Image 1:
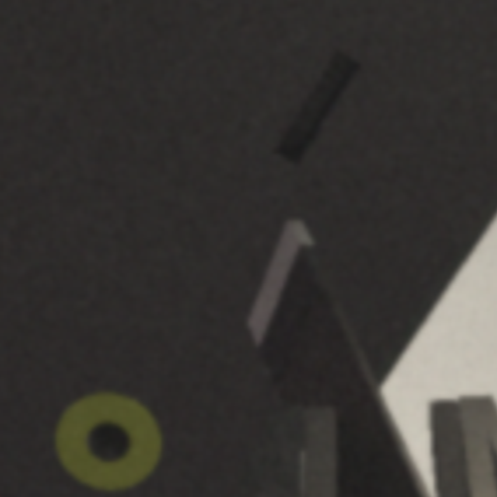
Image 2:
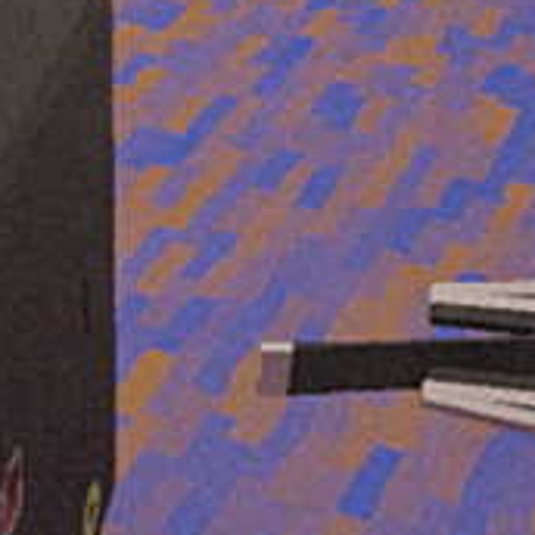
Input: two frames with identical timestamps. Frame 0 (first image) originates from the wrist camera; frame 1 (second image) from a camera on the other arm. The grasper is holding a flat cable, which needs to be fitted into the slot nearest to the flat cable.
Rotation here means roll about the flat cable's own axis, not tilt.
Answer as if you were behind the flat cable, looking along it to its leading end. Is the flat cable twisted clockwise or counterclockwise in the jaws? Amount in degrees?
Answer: Clockwise, 25.0°
